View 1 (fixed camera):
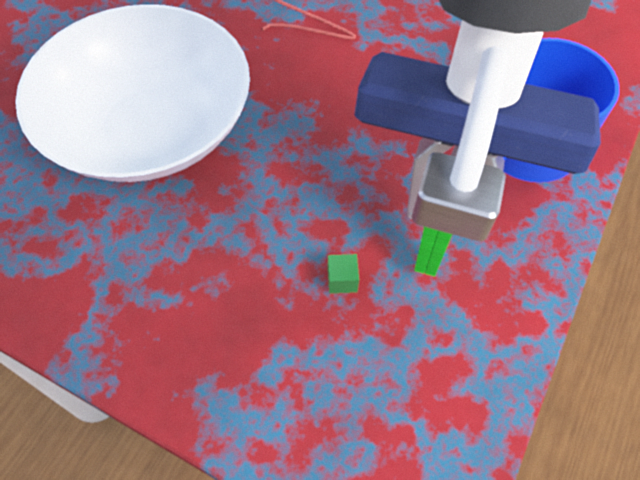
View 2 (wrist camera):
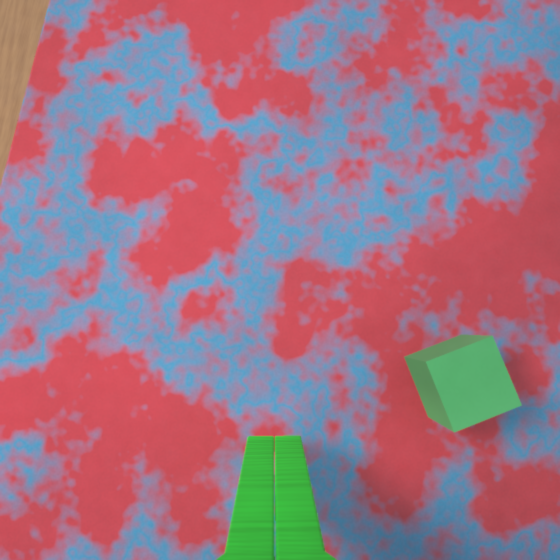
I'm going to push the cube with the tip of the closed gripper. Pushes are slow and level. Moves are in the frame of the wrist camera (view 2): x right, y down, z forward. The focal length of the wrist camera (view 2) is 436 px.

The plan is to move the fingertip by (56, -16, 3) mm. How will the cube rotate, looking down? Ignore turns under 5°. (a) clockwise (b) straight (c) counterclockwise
c

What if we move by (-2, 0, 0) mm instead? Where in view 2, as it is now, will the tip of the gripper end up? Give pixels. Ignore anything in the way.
(267, 468)

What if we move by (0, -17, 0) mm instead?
(274, 411)

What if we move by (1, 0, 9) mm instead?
(279, 455)
